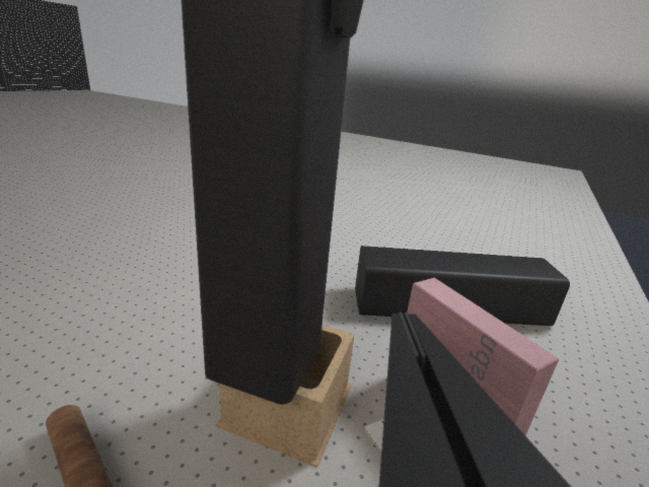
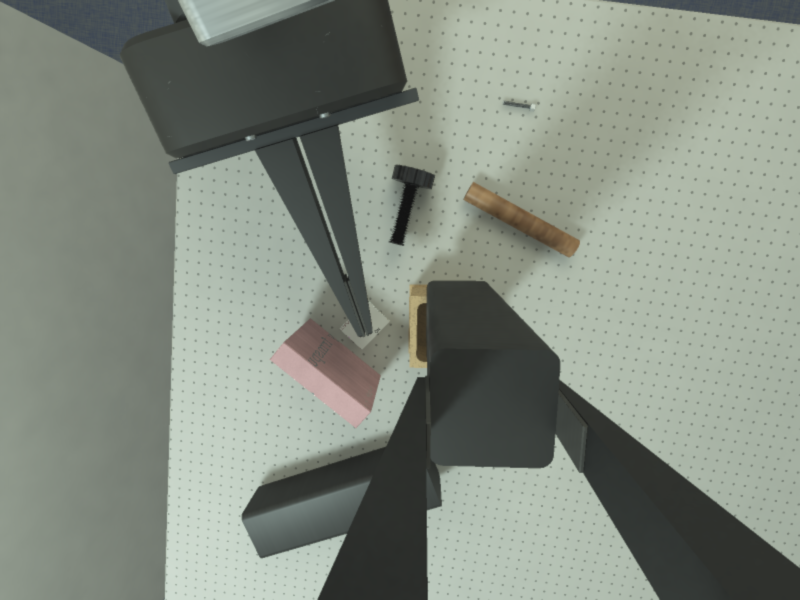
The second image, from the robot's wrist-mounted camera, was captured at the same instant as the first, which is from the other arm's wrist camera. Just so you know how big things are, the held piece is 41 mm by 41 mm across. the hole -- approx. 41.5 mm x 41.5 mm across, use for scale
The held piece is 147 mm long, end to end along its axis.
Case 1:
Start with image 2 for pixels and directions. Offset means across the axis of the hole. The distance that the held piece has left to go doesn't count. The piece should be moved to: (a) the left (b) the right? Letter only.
a
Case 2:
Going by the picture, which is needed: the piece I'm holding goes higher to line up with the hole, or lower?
lower
